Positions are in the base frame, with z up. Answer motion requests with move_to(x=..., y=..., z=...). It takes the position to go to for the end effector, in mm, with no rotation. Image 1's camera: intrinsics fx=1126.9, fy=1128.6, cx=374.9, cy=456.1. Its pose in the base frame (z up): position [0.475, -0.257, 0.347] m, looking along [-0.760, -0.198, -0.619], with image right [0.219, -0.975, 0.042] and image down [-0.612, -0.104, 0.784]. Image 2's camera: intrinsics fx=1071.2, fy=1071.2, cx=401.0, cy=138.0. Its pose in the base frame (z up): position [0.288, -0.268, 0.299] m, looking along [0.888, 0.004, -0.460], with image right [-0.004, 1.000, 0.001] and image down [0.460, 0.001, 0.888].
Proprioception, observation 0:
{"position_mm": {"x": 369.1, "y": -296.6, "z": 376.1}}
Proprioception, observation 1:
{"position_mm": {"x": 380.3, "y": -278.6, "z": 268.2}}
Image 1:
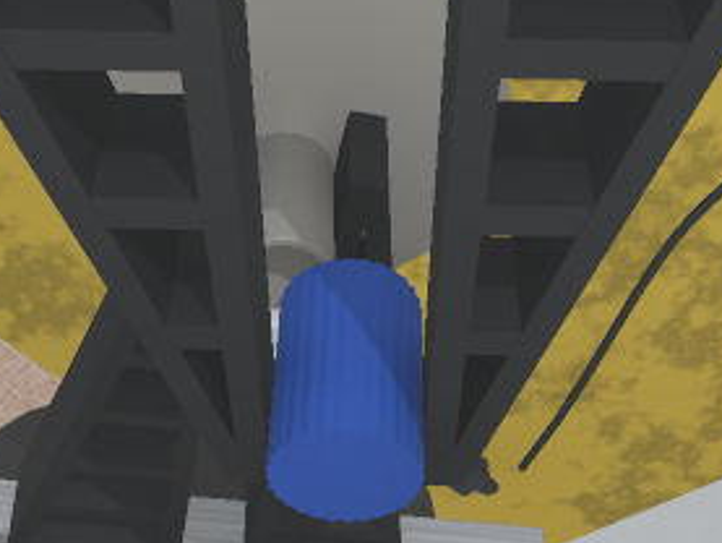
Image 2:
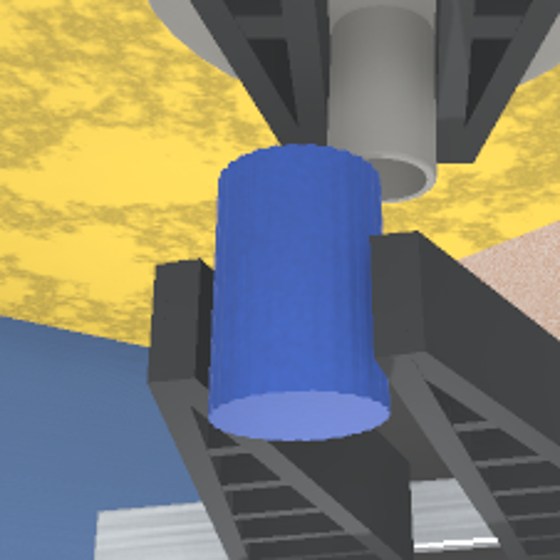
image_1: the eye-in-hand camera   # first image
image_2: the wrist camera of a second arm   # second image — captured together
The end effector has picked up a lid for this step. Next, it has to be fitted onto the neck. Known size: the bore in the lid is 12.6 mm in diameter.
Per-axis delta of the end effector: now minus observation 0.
{"x": 11.2, "y": 18.0, "z": -107.9}
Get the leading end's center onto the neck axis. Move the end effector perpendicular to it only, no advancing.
move_to(x=382.6, y=-270.4, z=268.3)
